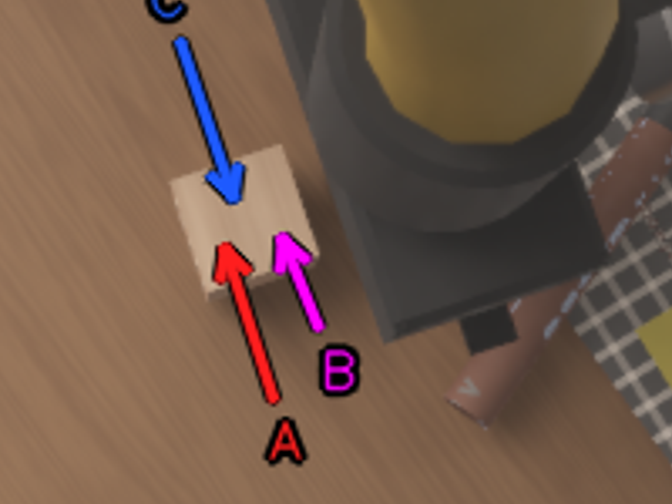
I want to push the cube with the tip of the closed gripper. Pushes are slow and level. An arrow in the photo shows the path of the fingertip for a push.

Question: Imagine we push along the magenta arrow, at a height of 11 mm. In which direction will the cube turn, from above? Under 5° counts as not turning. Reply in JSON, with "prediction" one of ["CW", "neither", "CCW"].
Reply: {"prediction": "CCW"}

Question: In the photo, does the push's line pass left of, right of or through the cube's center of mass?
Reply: Right of it

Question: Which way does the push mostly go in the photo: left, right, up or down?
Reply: up
